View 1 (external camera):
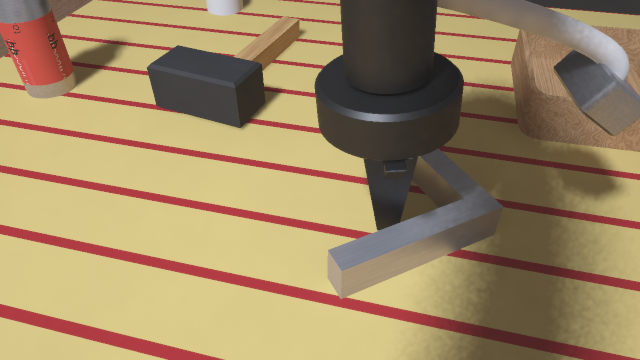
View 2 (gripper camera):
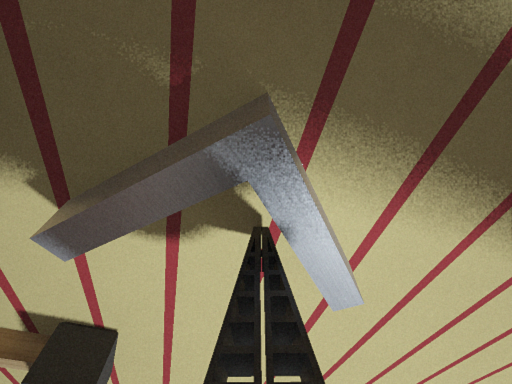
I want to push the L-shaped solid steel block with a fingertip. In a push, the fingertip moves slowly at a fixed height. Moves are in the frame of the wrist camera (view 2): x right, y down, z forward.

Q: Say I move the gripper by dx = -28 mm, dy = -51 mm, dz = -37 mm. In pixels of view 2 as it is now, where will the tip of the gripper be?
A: (198, 132)

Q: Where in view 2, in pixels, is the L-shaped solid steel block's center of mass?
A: (235, 209)

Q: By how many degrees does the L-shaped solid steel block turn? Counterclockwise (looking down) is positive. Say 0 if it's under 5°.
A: 0
